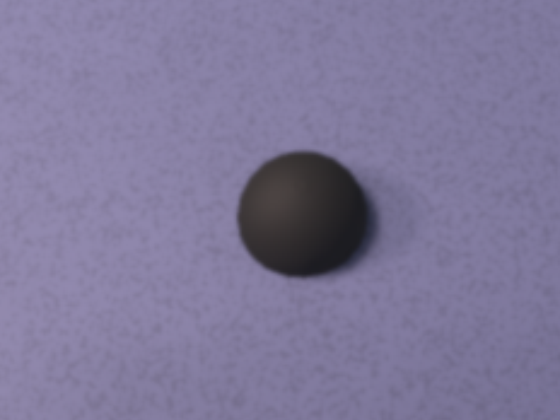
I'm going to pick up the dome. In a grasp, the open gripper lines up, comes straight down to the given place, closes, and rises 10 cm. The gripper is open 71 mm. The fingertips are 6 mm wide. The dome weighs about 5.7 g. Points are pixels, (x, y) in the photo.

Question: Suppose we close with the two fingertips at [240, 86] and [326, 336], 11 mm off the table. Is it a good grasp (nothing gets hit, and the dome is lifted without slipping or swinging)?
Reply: No.
